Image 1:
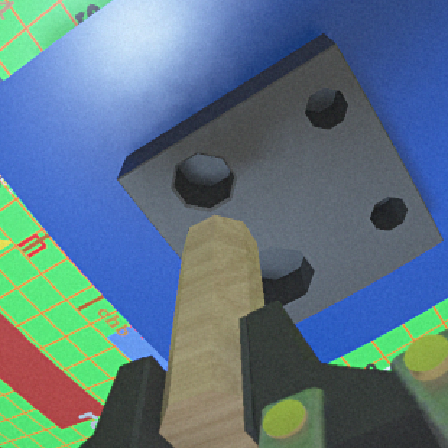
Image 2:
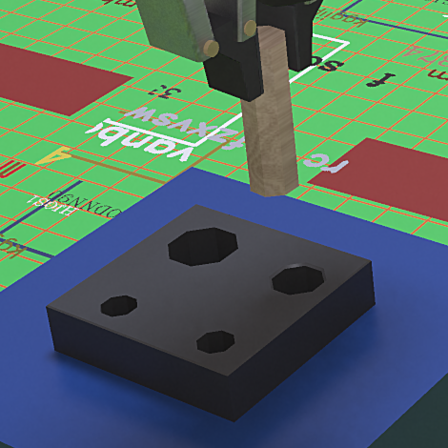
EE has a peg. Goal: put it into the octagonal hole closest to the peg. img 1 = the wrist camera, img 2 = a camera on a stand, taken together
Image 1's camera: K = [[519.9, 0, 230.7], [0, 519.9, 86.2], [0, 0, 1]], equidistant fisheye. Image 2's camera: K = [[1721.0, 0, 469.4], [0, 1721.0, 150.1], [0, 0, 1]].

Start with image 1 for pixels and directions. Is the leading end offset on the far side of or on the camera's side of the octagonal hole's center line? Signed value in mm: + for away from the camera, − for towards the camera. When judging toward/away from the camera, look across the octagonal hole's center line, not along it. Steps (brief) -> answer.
Image 1: leading end at (219, 247), octagonal hole at (203, 182)
Image 2: leading end at (274, 183), octagonal hole at (297, 278)
Let g be the gap along the axis, d the offset away from image 1's camera, and s the offset to the right in image 1
s ≈ 4.3 mm
In image 1 it looks 13.6 mm out along the axis: 0.44 g + 0.9 d - 0.03 s = 13.6
In image 2 it looks 29.6 mm out along the axis: 0.84 g + 0.52 d - 0.12 s = 29.6
Solving: g = 37.9 mm, d = -3.3 mm
Answer: -3.3

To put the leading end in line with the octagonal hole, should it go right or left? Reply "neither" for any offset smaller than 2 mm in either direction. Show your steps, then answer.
Leading end at (219, 247), octagonal hole at (203, 182)
Gap along the axis ≈ 37.4 mm
Pushed straight in, it lands at (219, 174)
Its miss has a component of 15.6 px right
Scale that way ≈ 3.6 px/mm
Offset = 15.6 / 3.6 = 4.3 mm
Answer: left

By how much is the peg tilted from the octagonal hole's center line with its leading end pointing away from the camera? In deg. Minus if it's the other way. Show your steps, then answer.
If it were straight, the peg would be seen about 33° from end-on
It's seen about 30° from end-on
Its tail end leans 33 - 30 = 3° towards the camera, so its leading end points away from the camera
Answer: 3
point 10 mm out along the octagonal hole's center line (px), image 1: (202, 199)
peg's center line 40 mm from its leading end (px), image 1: (218, 380)
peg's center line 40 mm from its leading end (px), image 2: (262, 67)
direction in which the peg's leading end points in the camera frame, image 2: [0.03, 0.86, 0.52]
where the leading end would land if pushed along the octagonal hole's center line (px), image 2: (286, 286)

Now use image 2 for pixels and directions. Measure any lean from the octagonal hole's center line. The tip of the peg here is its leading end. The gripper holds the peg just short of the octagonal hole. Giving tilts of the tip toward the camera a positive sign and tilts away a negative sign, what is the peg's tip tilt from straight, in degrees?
-2°

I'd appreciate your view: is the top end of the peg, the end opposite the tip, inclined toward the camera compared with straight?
Yes
